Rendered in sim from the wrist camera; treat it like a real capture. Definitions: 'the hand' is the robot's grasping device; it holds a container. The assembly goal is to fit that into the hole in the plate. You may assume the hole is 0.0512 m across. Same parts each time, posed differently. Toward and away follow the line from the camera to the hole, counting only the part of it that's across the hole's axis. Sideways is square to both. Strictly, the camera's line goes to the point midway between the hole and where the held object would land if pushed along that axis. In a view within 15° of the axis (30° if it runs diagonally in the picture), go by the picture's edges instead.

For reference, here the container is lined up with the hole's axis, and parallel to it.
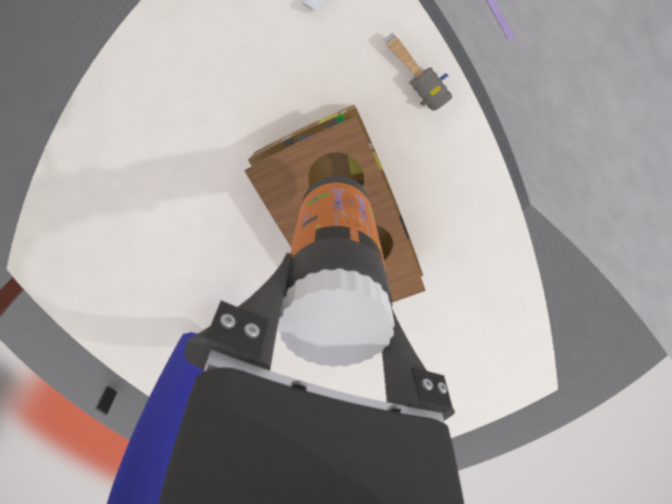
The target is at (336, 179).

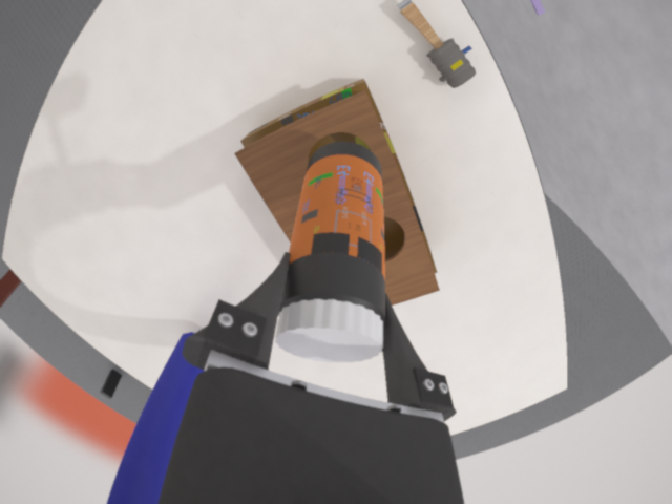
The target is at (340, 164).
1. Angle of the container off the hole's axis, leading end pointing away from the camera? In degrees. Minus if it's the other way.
-17
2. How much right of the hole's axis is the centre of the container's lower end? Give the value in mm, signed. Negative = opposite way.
2.8

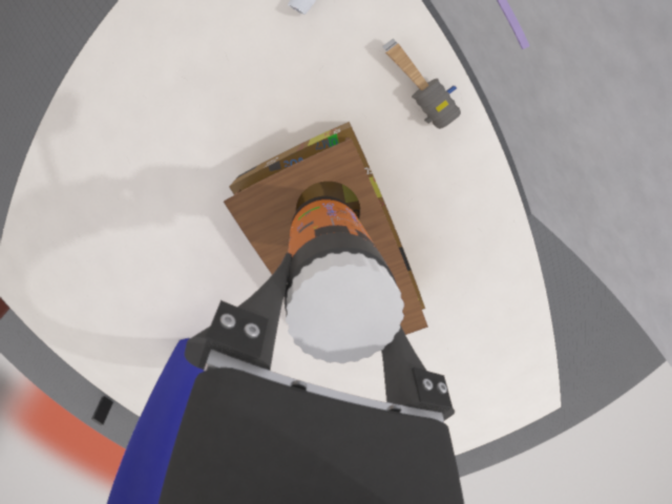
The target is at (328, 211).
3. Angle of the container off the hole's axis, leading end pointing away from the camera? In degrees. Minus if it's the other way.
10
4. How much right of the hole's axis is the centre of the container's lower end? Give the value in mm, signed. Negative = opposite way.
-2.5

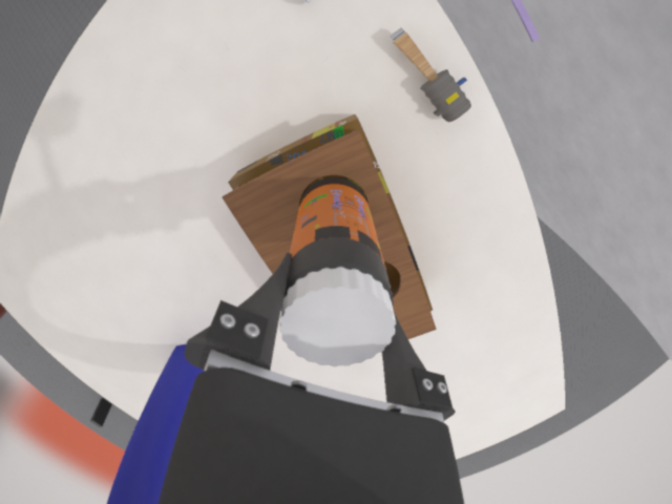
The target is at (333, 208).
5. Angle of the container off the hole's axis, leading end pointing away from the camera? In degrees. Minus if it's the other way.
0
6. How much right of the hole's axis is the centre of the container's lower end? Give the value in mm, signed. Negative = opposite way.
0.2

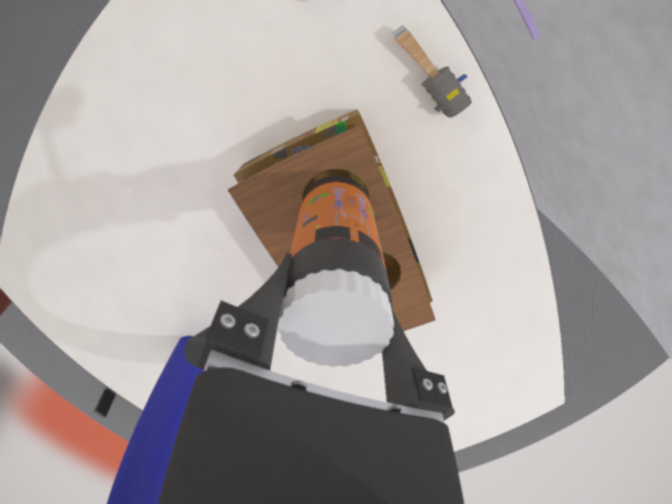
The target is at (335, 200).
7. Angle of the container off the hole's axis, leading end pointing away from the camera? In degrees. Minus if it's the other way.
0
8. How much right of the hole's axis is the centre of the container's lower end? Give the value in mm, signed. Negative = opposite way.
0.4

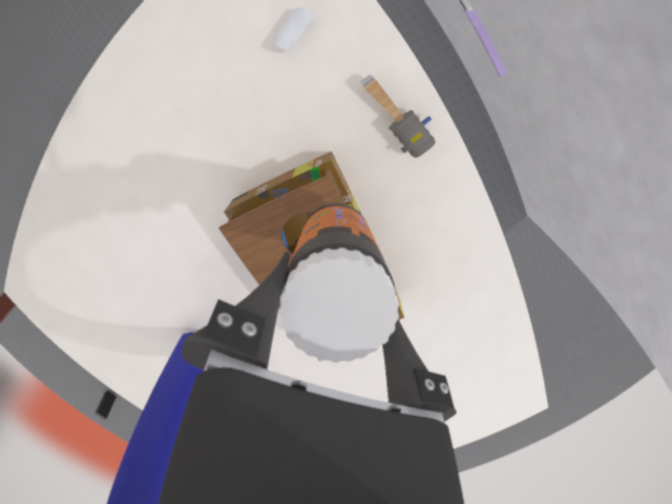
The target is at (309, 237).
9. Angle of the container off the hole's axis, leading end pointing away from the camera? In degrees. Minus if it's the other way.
15
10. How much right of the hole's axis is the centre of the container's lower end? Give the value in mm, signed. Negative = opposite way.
21.5

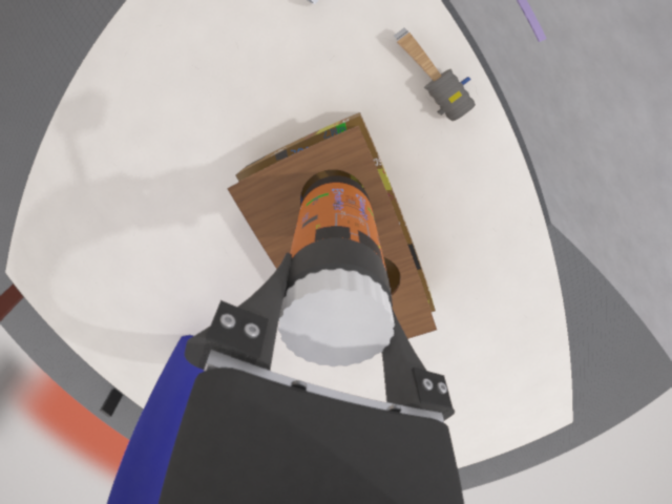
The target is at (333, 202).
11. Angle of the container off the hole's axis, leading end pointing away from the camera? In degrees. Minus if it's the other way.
-1
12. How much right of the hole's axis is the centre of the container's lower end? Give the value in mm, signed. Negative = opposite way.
2.5

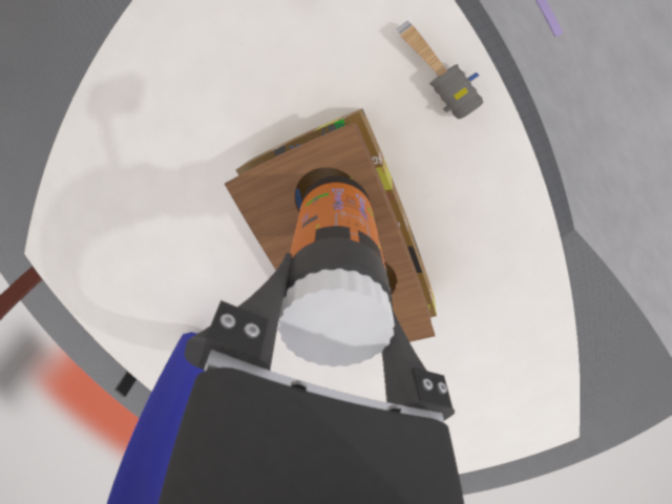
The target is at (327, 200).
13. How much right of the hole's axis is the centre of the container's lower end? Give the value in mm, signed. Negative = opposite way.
7.6
